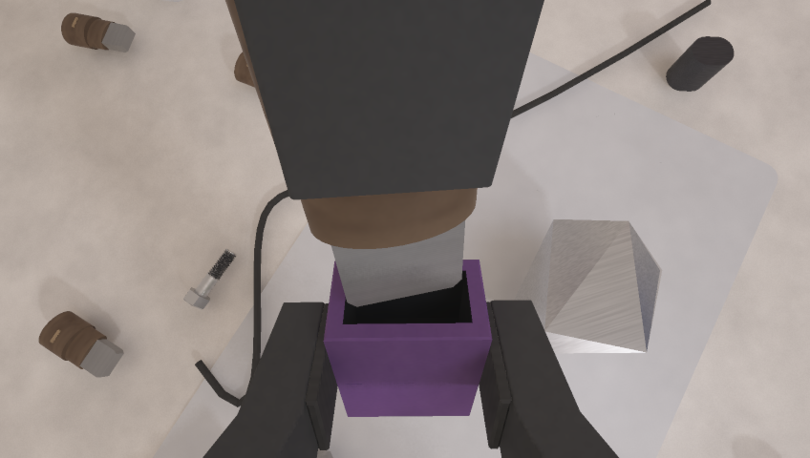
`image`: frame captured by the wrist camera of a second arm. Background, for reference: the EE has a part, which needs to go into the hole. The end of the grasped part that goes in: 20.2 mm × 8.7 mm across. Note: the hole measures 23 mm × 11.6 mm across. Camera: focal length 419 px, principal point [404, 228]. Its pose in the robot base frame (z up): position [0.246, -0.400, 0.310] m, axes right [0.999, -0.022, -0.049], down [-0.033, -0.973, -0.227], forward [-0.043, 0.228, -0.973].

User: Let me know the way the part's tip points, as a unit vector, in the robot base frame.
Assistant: [0.01, -0.51, -0.86]
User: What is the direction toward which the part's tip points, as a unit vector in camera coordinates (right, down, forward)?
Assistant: [0.06, 0.69, 0.72]
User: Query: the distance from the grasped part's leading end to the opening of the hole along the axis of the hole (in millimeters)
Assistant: 3 mm
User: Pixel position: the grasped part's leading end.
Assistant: [401, 280]
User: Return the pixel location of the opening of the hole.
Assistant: [407, 296]
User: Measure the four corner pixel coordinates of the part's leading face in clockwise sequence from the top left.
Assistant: [351, 273], [442, 255], [453, 287], [356, 306]
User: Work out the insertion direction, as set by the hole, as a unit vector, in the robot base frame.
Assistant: [-0.04, -0.49, -0.87]
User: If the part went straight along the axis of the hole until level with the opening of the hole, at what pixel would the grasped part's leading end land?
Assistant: [401, 288]
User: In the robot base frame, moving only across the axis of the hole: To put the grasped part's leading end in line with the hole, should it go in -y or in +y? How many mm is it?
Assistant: -y, 2 mm
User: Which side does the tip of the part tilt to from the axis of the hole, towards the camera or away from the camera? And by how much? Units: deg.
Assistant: towards, 1°
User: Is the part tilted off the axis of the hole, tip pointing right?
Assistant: yes
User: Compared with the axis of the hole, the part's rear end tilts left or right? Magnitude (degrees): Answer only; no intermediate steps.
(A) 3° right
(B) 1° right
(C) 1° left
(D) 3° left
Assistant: D
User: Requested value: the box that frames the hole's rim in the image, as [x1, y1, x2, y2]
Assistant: [342, 270, 472, 324]
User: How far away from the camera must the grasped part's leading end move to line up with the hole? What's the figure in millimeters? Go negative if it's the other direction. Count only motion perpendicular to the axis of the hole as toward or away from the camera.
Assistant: -2
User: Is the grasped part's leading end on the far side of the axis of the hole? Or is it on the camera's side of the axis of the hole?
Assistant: far side
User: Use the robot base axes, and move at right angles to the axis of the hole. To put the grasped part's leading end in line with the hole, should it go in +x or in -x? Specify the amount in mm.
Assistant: +x, 1 mm
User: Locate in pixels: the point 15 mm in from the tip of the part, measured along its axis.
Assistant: [395, 223]
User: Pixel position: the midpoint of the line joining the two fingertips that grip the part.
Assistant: [374, 58]
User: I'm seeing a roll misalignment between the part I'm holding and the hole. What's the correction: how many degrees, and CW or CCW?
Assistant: 11° CW
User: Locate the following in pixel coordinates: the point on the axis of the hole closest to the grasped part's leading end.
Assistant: [407, 287]
